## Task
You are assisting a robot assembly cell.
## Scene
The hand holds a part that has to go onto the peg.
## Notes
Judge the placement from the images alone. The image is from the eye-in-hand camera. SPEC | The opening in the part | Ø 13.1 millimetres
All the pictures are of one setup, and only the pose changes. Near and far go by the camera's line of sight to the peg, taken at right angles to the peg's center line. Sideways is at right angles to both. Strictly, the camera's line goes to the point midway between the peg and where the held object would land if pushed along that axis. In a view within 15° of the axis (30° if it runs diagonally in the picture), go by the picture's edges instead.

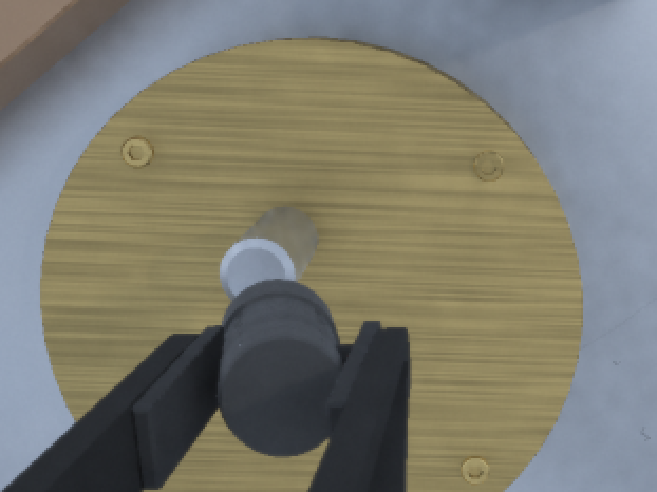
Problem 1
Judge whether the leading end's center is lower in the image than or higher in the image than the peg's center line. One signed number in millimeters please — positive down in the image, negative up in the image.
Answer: 4.3
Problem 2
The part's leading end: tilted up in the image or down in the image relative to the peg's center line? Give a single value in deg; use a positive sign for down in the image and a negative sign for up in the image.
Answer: 4
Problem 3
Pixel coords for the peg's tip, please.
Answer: (256, 276)

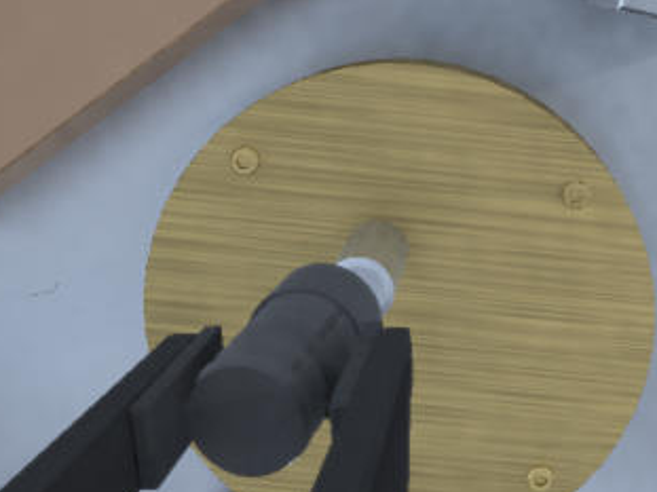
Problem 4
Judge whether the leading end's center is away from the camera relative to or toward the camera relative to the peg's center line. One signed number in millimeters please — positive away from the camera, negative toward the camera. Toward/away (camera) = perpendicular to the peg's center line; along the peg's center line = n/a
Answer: -3.7
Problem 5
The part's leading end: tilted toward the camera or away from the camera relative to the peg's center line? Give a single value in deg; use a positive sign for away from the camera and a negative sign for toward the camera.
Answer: -6
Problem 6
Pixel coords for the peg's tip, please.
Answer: (358, 293)

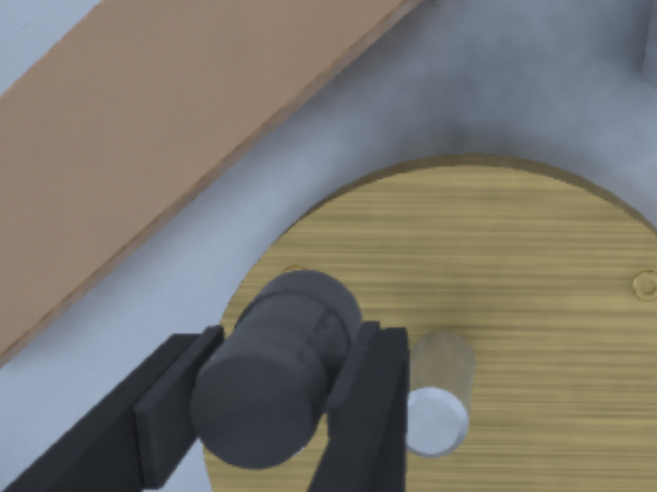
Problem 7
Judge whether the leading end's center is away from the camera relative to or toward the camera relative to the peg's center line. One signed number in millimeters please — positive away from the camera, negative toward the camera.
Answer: -13.0
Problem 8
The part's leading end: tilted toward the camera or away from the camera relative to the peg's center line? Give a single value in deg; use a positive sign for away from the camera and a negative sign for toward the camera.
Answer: 0
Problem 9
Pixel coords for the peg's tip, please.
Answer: (430, 426)

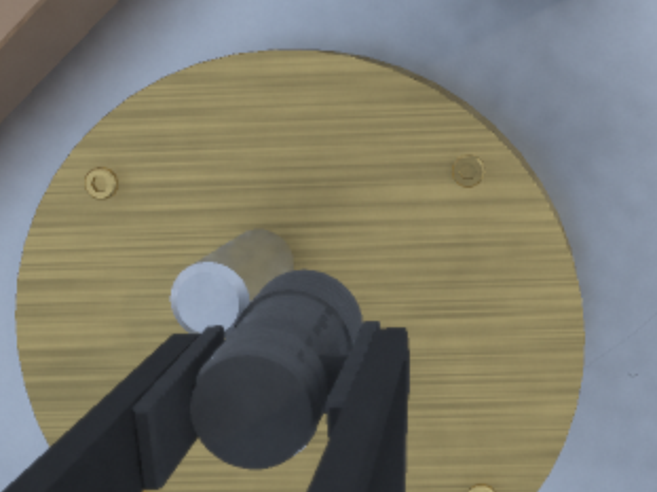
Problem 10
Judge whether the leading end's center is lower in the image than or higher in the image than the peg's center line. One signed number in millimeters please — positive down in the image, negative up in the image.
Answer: 1.8
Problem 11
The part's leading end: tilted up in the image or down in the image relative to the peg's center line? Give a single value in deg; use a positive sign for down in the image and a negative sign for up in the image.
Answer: -3
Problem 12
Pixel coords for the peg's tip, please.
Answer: (207, 303)
